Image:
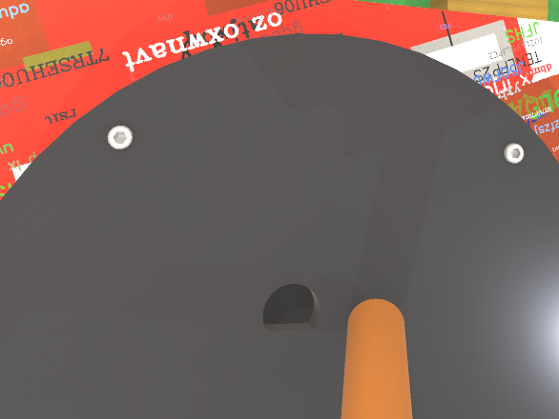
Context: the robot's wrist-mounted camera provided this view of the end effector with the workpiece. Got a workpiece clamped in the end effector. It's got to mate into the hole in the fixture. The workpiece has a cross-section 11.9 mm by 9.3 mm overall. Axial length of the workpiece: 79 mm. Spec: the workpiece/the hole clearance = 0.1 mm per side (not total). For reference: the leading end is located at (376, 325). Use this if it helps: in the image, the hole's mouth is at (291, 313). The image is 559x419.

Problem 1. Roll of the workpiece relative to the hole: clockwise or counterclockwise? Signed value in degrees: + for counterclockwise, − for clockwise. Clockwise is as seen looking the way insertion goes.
6

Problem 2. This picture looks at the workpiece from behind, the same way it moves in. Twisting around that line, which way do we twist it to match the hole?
Clockwise.

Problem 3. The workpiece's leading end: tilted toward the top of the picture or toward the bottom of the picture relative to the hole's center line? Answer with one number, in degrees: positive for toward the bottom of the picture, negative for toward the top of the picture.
-11

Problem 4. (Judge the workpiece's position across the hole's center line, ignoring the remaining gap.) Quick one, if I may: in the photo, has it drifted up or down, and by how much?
Down, 2.7 mm

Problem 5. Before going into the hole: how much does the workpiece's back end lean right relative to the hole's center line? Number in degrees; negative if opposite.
-18

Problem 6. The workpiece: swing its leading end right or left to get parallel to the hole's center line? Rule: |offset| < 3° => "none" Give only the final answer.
Left
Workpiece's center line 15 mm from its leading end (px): (376, 366)
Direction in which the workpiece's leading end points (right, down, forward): [0.01, -0.13, 0.99]
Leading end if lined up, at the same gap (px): (296, 320)
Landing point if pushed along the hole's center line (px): (368, 318)
